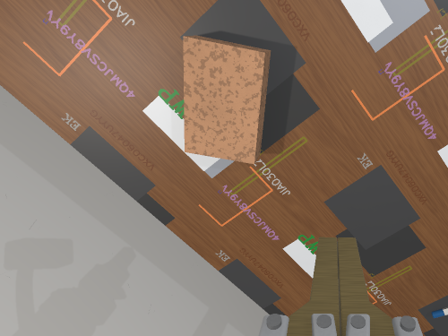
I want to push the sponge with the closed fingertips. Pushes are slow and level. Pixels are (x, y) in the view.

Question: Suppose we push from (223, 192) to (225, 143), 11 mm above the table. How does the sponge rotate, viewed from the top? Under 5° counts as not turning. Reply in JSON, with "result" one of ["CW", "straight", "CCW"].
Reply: {"result": "straight"}
